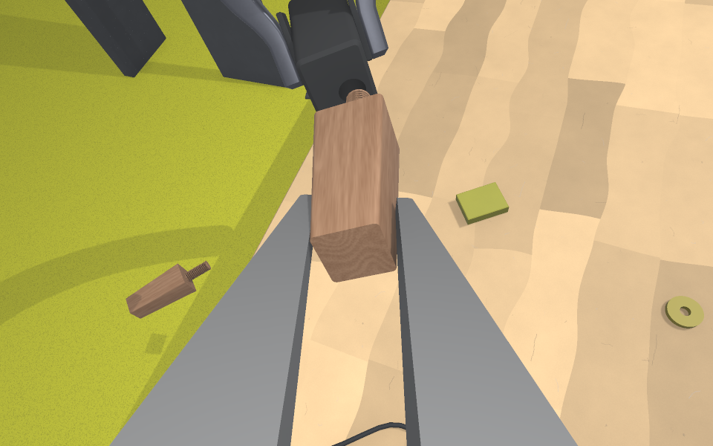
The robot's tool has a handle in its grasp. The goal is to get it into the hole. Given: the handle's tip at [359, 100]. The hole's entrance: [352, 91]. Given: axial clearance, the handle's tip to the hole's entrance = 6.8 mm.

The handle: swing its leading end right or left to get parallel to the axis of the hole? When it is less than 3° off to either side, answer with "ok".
Left
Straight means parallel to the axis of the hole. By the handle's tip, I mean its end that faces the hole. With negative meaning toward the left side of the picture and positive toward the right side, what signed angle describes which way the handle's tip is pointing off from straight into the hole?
+8°
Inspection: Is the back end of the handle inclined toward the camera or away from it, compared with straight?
The back end is inclined 8° toward the camera.
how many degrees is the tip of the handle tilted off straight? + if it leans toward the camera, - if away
-8°
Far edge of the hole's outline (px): [355, 102]
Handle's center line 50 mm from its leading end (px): [356, 181]
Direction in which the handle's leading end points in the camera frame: [0.02, -0.68, 0.73]
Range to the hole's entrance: 18.1 cm
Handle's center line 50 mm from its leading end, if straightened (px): [384, 192]
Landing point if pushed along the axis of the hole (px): [356, 90]
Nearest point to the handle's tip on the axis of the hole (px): [355, 101]
